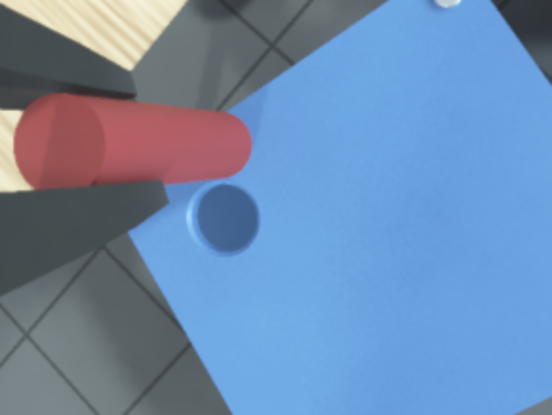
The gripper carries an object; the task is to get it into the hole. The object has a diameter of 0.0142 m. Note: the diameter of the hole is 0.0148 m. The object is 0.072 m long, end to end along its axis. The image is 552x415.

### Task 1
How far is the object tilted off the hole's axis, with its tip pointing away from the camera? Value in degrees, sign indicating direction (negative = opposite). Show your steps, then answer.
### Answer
If it were straight, the object would be seen about 18° from end-on
It's seen about 18° from end-on
Its tail end leans 18 - 18 = 0°
Answer: 0

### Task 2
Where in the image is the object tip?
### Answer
(219, 145)

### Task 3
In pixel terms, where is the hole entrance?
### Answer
(222, 218)

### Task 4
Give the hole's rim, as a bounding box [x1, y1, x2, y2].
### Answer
[190, 184, 255, 252]

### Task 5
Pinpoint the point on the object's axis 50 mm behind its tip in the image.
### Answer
(124, 145)

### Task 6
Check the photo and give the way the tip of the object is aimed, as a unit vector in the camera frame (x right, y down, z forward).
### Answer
[0.37, 0.00, 0.93]

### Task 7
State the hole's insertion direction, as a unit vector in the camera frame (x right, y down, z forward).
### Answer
[0.37, -0.01, 0.93]

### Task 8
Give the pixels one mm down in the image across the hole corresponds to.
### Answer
4.7

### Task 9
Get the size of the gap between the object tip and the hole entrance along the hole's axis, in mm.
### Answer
1.5 mm

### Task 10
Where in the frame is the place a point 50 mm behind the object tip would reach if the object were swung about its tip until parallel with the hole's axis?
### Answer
(125, 146)

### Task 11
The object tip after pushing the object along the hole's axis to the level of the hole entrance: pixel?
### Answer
(221, 145)
